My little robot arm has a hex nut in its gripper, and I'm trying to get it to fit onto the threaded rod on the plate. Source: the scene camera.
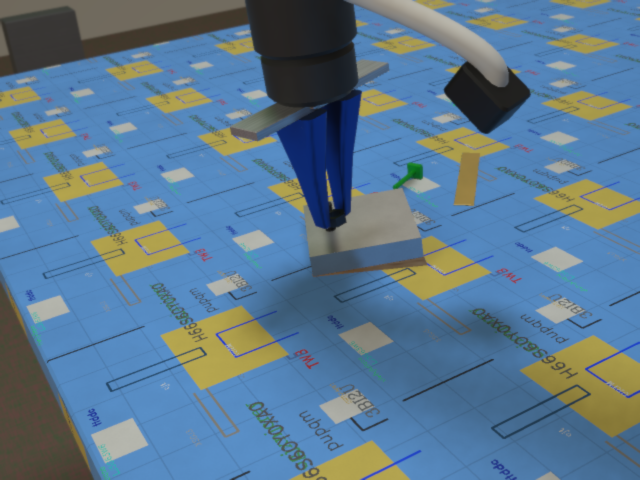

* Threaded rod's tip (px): [326, 203]
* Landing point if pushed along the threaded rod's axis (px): [338, 229]
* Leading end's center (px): [337, 222]
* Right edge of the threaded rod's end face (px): [331, 202]

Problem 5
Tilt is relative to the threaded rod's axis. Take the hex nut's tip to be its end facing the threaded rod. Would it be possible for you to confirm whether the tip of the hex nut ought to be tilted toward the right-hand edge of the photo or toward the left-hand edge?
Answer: It ought to be tilted toward the left-hand edge.

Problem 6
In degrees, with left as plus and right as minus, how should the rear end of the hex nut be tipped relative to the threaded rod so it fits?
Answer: -6.0°
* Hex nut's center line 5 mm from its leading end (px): [335, 216]

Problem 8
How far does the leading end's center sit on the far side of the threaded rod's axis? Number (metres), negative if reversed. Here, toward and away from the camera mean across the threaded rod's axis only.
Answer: -0.0417
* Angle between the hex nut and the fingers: 6.9°
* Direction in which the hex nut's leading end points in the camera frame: [0.27, 0.84, 0.46]

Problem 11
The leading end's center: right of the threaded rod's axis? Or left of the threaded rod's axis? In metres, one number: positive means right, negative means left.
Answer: 0.0051

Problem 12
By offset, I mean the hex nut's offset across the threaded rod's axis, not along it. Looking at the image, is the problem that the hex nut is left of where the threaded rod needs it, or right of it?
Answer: It's right of it.
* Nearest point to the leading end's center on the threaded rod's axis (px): [325, 197]
